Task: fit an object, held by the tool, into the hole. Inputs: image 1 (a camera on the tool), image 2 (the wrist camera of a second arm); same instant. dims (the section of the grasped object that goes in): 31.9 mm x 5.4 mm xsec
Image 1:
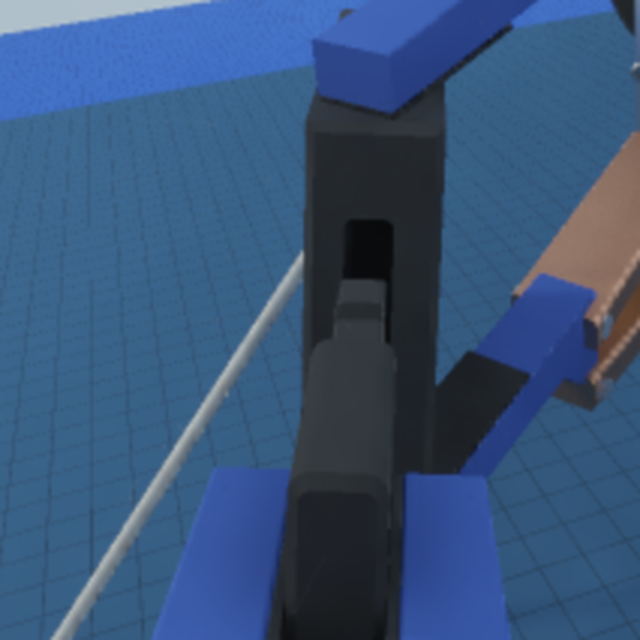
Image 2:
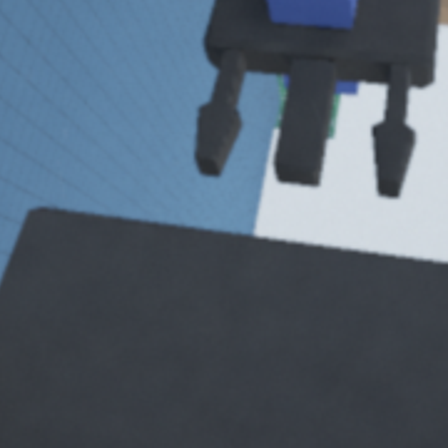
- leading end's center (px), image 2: (295, 178)
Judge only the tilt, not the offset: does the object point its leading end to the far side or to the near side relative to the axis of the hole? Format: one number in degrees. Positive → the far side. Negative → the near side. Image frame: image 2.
0.0
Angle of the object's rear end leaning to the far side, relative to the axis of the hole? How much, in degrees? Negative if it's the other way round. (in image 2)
0.0
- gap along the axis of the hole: 0.0122 m
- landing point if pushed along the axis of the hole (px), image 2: (280, 265)
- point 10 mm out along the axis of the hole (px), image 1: (361, 379)
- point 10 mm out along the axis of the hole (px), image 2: (293, 192)
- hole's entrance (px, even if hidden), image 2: (280, 265)
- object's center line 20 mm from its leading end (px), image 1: (349, 504)
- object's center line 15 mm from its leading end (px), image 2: (312, 85)
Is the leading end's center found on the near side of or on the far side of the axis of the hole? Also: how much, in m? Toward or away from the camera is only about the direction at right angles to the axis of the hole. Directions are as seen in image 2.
0.0000 m
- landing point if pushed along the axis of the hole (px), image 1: (366, 336)
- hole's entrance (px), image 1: (366, 336)
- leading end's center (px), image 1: (360, 390)
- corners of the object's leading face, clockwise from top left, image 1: (340, 279), (386, 280), (379, 496), (335, 494)
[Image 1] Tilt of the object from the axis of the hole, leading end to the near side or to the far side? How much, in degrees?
0.0°
